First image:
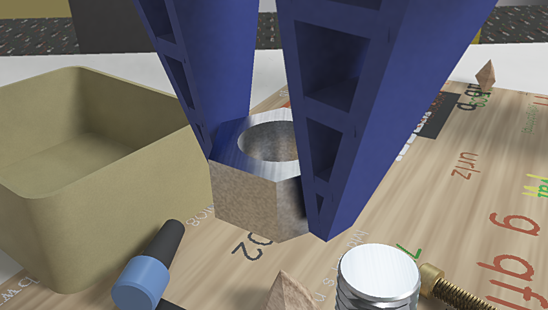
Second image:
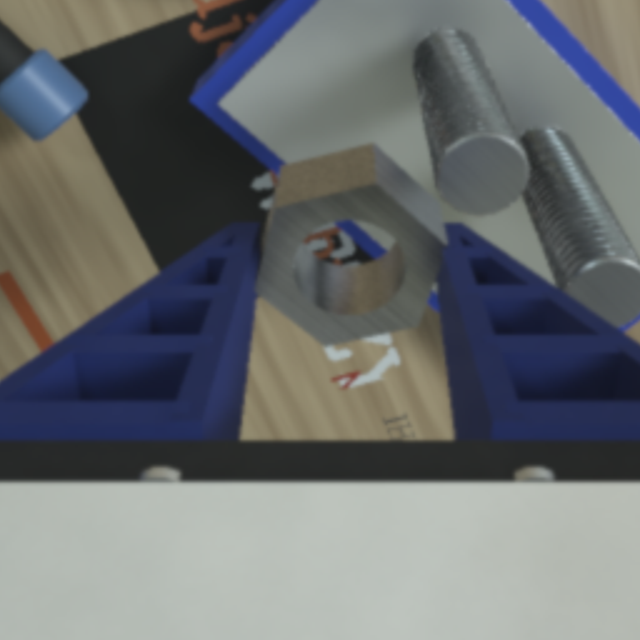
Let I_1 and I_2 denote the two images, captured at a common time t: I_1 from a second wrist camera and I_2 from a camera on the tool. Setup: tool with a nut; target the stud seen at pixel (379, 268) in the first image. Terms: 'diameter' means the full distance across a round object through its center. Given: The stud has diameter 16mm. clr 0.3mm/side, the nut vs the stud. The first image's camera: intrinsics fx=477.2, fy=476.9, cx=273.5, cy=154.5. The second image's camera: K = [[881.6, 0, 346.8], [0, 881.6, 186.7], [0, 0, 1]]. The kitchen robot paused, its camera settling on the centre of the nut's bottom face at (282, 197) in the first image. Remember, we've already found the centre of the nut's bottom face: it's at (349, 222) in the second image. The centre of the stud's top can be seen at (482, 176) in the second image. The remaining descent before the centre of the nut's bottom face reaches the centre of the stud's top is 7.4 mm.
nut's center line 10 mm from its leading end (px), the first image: (281, 155)
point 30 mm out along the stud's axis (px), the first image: (395, 127)
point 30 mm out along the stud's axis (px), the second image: (513, 274)
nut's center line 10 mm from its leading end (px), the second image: (349, 256)
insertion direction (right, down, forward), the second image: [0.00, -0.45, 0.89]
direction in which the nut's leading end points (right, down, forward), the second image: [0.00, -0.47, 0.88]
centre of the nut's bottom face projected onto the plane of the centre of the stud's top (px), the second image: (349, 201)
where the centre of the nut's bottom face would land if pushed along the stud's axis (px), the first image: (282, 225)

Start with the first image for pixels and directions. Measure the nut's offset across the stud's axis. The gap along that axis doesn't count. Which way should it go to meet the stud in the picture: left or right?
Right

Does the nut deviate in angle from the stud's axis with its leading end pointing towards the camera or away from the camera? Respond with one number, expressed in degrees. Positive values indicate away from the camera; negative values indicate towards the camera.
+1

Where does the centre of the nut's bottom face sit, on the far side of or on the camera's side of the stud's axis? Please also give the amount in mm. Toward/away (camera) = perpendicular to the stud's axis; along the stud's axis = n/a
far side, 11 mm

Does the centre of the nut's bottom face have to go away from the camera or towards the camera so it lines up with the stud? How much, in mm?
towards, 11 mm
